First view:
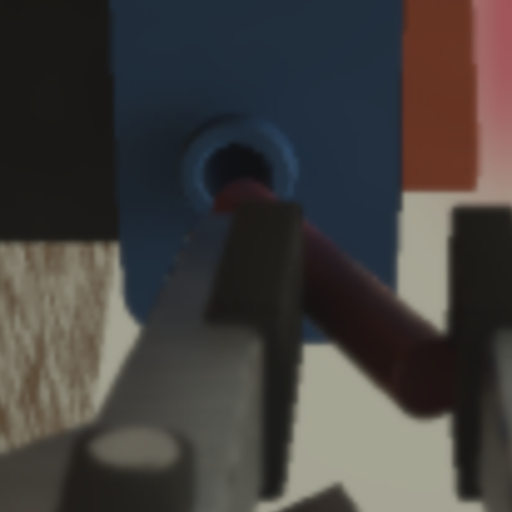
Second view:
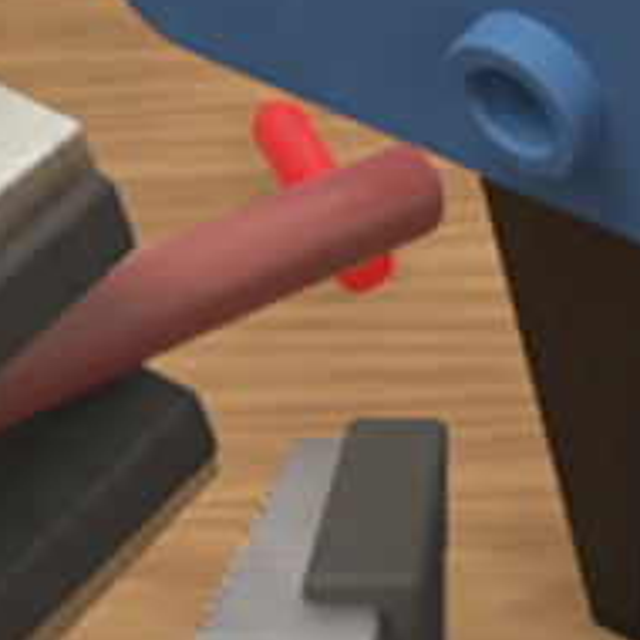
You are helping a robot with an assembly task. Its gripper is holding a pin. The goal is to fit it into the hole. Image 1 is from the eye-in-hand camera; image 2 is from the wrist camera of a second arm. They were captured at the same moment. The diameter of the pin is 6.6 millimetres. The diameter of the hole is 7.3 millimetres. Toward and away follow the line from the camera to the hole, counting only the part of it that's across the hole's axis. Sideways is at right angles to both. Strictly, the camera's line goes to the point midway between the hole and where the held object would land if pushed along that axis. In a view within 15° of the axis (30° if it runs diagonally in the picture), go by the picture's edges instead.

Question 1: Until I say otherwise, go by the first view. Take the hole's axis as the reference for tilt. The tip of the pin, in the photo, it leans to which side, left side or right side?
left

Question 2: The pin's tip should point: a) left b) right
b

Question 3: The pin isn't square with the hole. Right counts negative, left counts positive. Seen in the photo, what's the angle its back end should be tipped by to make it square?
20°

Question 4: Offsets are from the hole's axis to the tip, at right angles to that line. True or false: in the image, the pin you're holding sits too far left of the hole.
False

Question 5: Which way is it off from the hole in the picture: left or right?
Right

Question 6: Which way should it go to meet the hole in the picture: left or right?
Left

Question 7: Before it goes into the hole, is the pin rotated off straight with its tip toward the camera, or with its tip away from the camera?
It's rotated with its tip away from the camera.

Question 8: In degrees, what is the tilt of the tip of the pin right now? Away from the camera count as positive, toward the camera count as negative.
+8°
